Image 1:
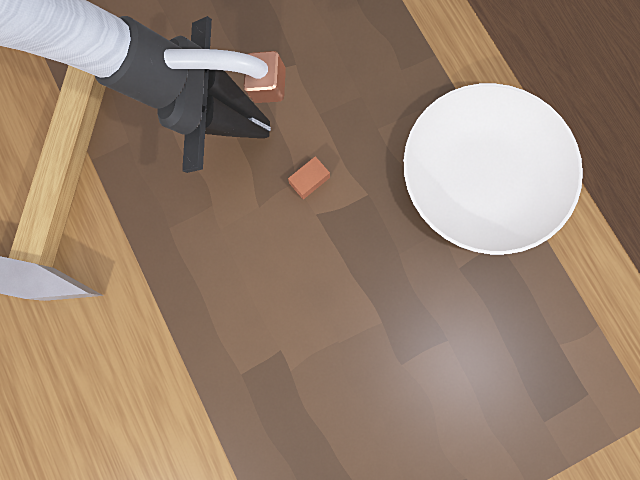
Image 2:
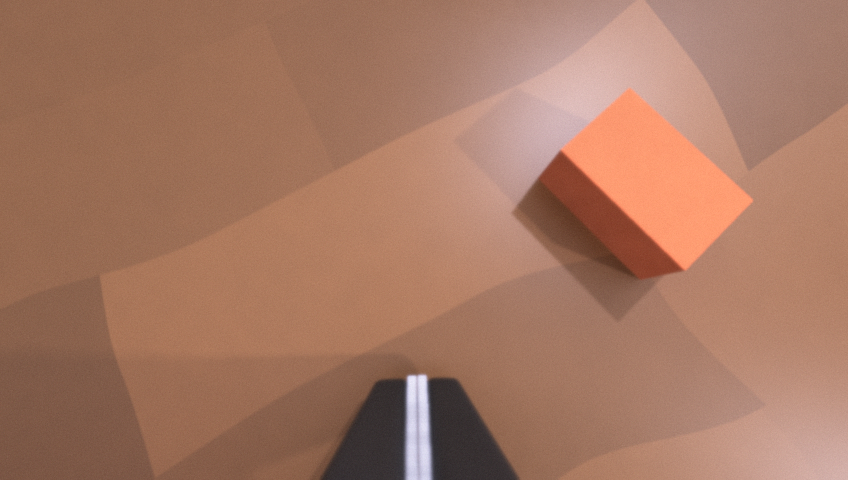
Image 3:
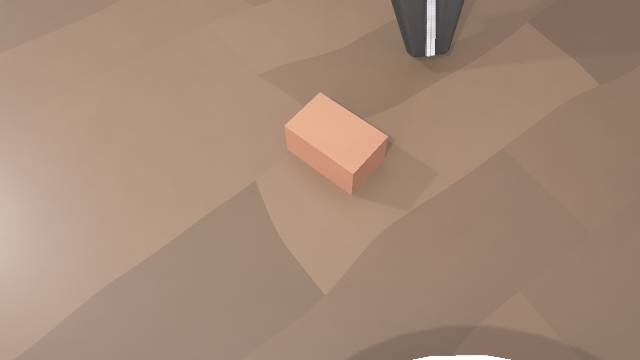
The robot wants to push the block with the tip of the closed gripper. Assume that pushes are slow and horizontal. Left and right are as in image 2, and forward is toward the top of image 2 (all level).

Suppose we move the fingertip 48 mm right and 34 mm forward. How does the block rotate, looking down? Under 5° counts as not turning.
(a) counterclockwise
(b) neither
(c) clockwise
a

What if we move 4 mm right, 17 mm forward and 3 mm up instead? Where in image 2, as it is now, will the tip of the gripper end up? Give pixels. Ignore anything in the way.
[438, 308]
